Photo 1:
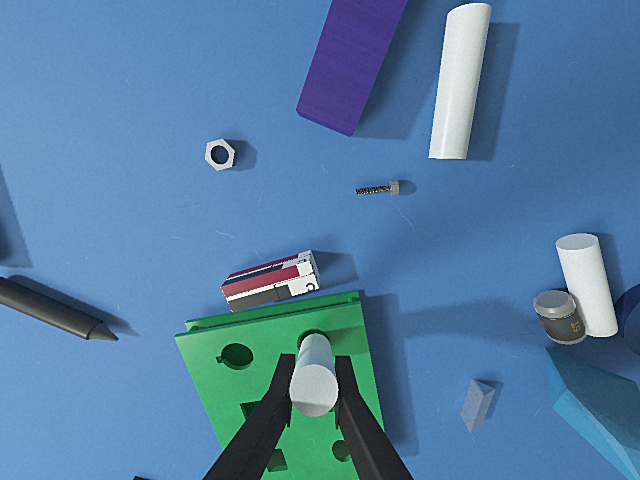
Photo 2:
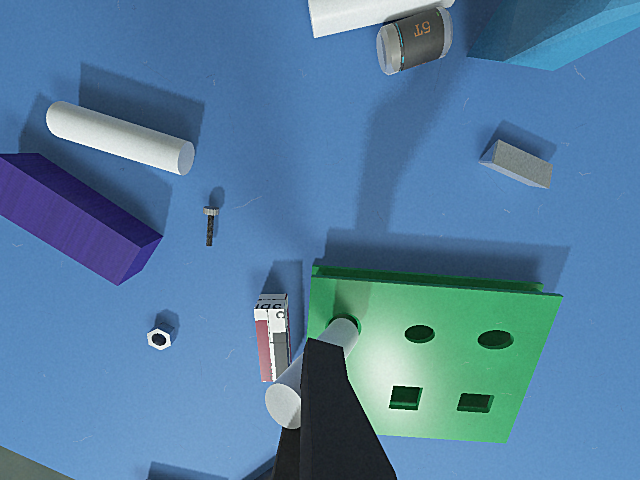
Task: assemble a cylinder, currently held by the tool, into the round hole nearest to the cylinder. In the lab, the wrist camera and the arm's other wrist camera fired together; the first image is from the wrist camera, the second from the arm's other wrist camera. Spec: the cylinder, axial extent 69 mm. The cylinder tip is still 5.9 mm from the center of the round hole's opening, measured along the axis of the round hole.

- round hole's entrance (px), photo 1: (314, 343)
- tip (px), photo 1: (315, 349)
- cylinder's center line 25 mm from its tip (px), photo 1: (315, 359)
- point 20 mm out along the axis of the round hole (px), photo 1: (313, 365)
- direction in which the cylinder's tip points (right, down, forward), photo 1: [0.00, 0.15, 0.99]
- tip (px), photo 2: (343, 332)
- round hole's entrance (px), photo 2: (343, 328)
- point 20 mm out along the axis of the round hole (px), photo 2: (345, 349)
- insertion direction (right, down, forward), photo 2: [0.01, -0.30, 0.95]
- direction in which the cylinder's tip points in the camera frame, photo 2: [0.43, -0.14, 0.89]
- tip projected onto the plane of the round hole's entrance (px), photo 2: (343, 327)
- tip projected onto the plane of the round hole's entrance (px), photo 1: (315, 343)

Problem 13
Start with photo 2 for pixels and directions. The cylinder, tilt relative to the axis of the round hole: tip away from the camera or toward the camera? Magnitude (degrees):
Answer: away, 12°

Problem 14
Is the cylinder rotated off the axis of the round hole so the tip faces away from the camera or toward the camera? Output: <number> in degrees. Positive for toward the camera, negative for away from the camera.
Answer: -12

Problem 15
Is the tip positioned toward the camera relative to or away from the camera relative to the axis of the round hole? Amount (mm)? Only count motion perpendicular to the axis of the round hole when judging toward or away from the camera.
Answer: toward, 1 mm

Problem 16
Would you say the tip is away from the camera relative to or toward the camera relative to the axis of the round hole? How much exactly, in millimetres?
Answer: toward, 1 mm
